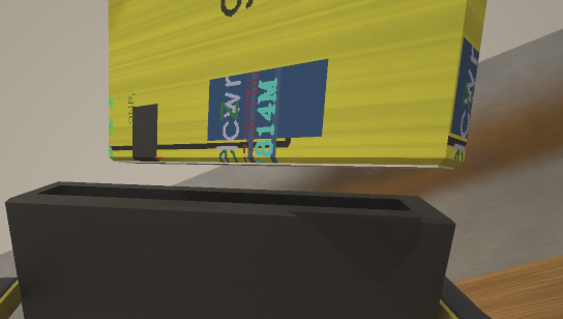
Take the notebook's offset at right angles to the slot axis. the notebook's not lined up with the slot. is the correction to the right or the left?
to the left

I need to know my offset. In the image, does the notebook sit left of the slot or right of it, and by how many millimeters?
Right of it, 4.5 mm

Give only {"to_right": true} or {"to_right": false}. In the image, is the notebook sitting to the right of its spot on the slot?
{"to_right": true}

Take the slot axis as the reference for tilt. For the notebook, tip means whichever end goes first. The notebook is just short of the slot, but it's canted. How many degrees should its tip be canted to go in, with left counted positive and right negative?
-2°

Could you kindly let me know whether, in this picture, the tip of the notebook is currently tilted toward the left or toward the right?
The tip is tilted toward the left.

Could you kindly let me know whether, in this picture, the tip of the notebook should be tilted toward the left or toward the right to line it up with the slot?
The tip should be tilted toward the right.

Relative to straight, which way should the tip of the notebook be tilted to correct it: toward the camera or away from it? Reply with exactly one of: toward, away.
away

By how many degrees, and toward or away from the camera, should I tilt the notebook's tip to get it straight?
9 degrees, away from the camera.

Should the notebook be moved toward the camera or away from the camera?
away from the camera

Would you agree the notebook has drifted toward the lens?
Yes

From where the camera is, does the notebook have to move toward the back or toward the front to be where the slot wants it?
back
